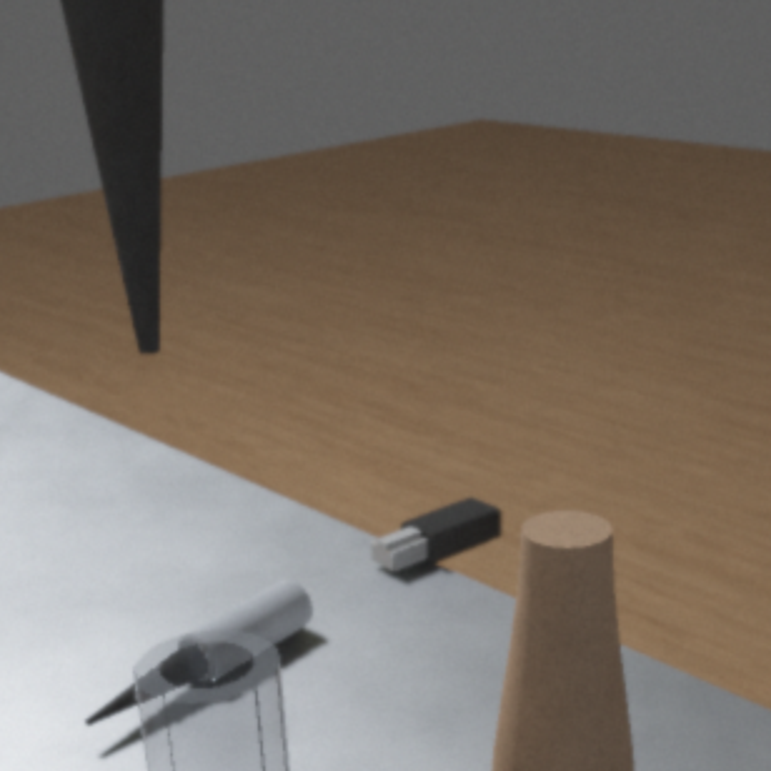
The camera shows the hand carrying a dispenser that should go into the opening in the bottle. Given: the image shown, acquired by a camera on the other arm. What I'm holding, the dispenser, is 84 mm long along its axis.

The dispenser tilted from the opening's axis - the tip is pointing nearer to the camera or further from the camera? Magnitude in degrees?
1° further

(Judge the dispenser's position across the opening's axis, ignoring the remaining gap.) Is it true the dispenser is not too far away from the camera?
Yes

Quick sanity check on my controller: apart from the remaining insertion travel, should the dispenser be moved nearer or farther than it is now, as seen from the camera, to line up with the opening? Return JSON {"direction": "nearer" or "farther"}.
{"direction": "farther"}

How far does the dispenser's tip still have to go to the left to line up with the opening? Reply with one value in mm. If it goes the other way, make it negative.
-2.3

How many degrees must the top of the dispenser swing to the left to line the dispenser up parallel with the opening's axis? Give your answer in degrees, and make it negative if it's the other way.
1
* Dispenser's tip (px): [149, 351]
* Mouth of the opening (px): [206, 664]
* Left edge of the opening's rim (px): [159, 670]
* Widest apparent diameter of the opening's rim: 95 px
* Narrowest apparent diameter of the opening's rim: 46 px
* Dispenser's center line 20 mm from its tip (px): [129, 158]
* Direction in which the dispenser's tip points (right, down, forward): [0.03, 0.89, 0.46]
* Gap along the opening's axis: 41.3 mm
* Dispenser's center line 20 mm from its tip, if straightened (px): [125, 158]
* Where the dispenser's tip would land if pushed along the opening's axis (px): [190, 685]
